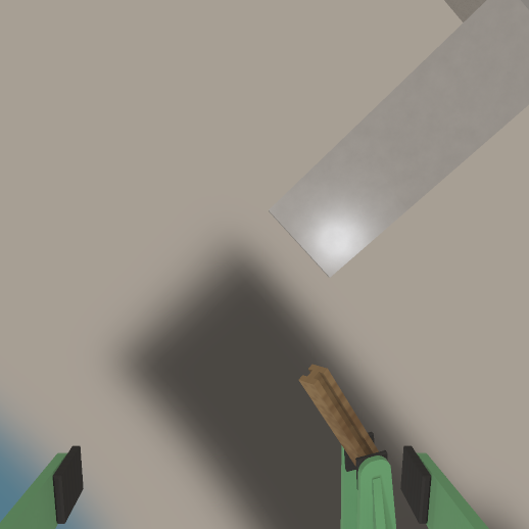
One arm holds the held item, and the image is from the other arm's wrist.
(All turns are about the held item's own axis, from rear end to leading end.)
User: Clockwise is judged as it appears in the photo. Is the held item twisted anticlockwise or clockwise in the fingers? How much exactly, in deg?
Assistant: 26° anticlockwise
